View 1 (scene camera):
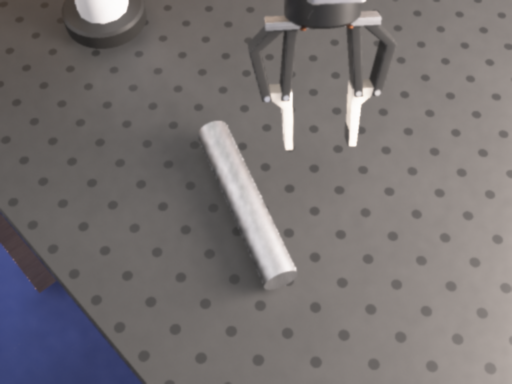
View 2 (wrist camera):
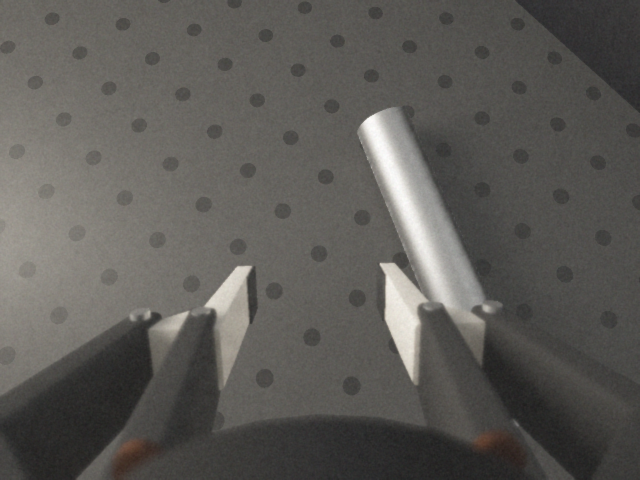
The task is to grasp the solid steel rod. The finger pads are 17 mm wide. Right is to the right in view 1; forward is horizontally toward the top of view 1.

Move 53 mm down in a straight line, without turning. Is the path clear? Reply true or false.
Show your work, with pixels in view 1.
Path of the gripper's tip: [319, 142] to [314, 176]
Height above the table: 73 mm to 20 mm
Nothing is in the way.
Answer: true
